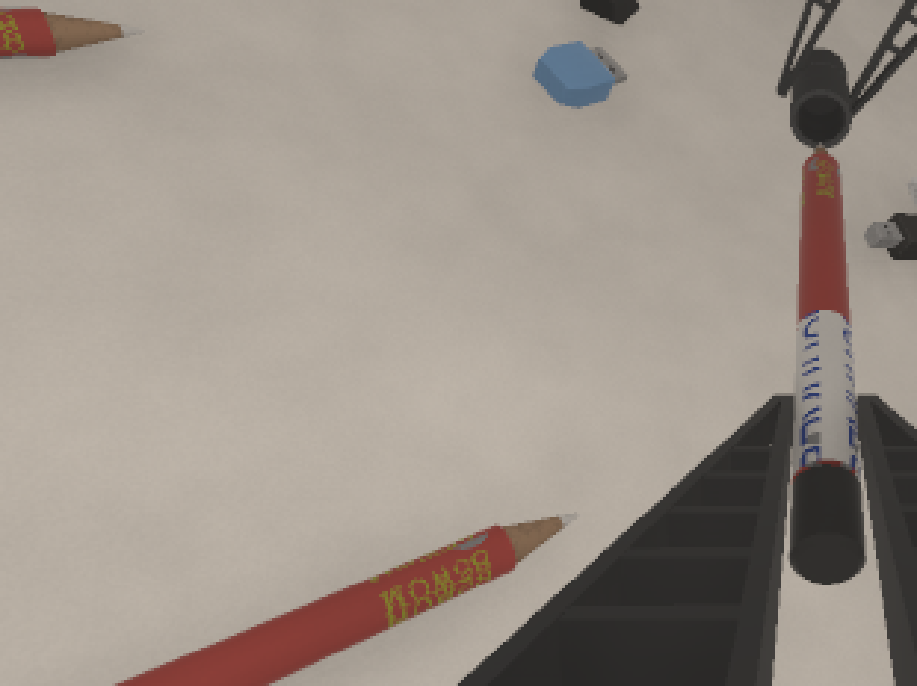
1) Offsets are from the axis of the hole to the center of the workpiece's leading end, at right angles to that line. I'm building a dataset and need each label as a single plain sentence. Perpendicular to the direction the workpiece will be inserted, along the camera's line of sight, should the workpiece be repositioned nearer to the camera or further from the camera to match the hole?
It should be repositioned nearer to the camera.
